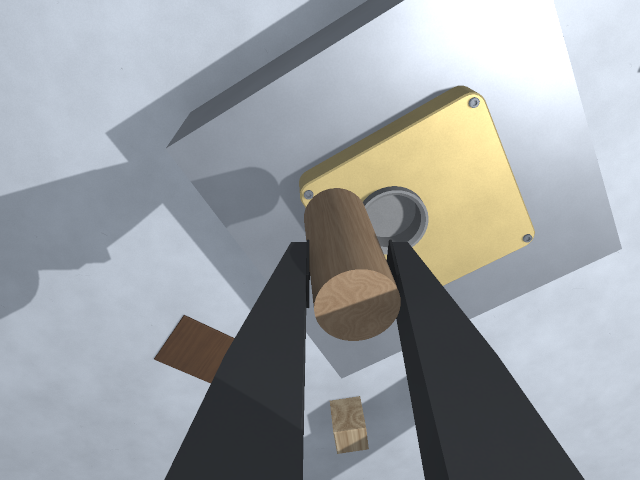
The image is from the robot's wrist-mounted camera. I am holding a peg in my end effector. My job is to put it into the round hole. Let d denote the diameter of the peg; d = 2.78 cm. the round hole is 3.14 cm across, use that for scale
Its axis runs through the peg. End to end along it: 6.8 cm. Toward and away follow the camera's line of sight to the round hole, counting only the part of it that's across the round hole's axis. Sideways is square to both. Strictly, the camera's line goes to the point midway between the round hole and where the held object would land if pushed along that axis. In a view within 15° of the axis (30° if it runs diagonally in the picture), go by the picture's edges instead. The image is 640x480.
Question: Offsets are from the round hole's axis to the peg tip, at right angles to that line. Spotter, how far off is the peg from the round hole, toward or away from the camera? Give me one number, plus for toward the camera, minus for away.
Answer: +32.3 mm

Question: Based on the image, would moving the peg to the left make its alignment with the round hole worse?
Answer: Yes

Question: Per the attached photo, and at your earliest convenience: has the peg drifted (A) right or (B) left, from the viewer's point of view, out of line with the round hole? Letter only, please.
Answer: B

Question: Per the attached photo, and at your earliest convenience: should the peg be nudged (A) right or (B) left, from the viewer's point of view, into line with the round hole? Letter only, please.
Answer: A
